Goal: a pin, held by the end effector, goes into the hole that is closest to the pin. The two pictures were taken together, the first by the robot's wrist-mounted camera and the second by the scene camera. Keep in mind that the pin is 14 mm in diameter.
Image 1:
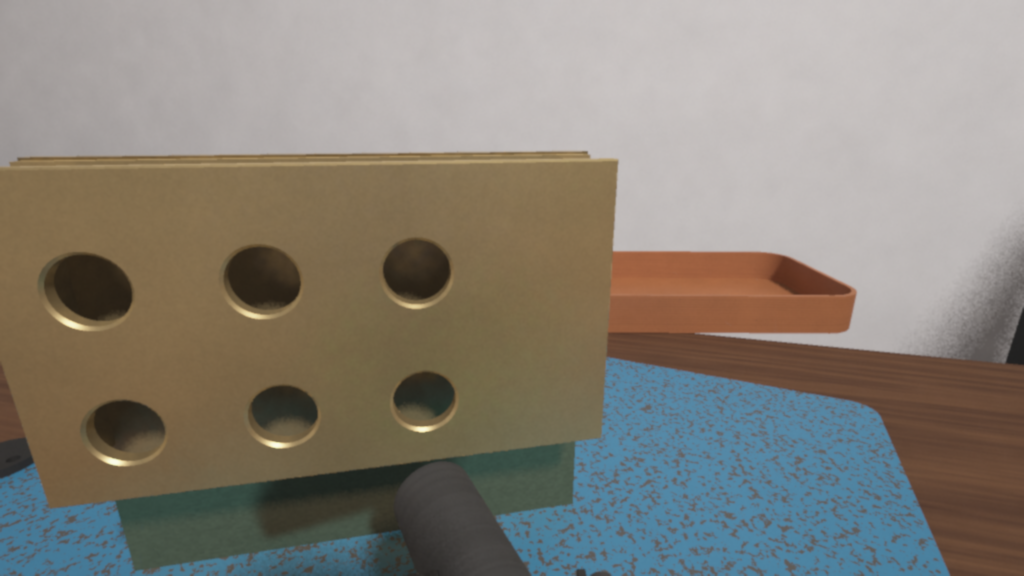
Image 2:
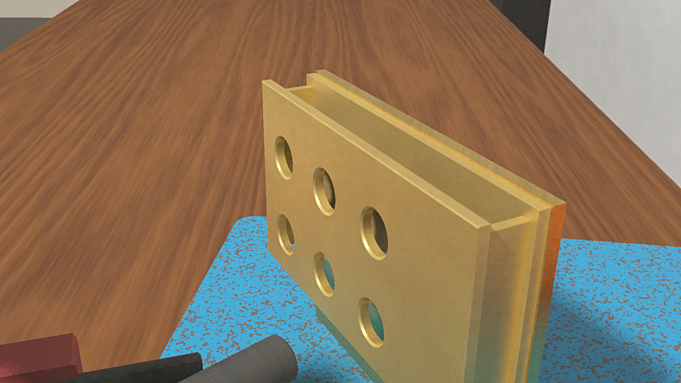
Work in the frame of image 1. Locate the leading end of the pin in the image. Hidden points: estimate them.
(432, 494)

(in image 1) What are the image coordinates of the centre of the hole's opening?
(424, 401)

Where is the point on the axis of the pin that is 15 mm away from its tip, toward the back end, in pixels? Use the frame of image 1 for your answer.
(462, 555)

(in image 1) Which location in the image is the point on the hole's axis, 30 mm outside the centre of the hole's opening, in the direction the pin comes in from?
(433, 489)

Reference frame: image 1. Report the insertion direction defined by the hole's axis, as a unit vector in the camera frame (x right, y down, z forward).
[-0.21, -0.30, 0.93]

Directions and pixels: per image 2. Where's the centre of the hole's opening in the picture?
(370, 322)

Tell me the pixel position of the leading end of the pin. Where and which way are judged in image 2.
(283, 356)

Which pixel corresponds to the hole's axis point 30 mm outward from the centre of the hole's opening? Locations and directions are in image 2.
(277, 351)

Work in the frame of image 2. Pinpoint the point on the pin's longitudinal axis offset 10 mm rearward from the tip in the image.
(254, 372)

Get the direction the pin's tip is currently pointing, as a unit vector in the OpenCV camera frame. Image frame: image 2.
[0.73, -0.28, 0.62]

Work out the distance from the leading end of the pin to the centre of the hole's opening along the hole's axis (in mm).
28 mm

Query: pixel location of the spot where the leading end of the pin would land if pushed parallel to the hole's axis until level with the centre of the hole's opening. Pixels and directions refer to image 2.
(369, 328)

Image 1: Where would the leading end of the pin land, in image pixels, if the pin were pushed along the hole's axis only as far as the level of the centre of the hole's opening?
(424, 411)

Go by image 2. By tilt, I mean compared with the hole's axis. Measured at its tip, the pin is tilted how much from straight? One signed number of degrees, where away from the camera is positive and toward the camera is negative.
+11°

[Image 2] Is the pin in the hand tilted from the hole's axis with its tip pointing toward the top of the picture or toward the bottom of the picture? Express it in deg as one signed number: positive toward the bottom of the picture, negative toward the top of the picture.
-9
